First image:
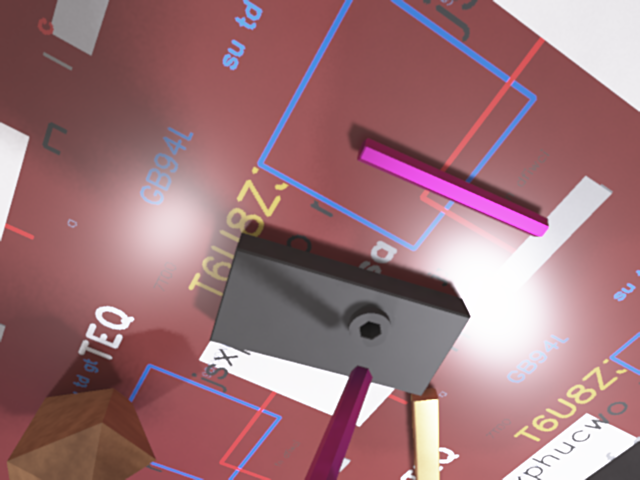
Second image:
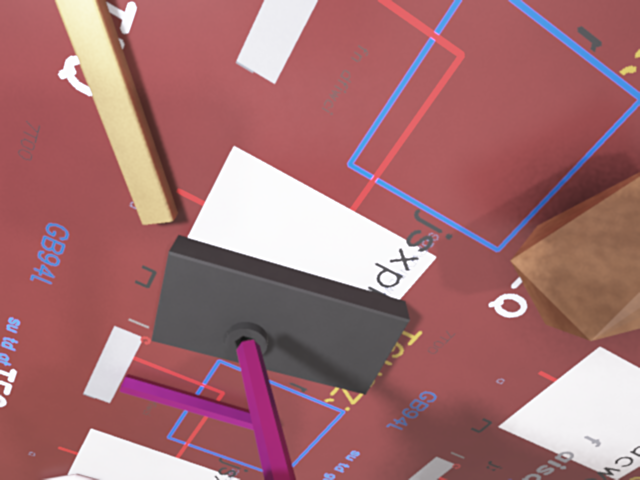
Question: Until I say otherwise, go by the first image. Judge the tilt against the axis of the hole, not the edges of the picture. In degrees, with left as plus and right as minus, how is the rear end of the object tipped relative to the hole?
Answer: +17.9°

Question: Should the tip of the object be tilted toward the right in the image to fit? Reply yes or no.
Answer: no

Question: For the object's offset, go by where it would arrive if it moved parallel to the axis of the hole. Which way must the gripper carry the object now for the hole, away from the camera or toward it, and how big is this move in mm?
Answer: Toward the camera, 9 mm.

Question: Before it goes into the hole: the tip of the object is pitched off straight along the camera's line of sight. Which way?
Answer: Away from the lens

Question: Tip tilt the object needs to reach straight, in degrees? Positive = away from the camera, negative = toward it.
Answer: -9.1°

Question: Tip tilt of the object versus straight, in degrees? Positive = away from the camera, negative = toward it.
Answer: +9.1°

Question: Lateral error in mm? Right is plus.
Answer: -5 mm

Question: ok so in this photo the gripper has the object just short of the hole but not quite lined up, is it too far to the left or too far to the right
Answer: too far to the left

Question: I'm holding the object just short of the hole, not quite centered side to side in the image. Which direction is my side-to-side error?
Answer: Leftward.

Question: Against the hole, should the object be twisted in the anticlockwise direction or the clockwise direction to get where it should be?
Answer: clockwise

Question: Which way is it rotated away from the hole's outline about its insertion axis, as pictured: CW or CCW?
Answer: CCW
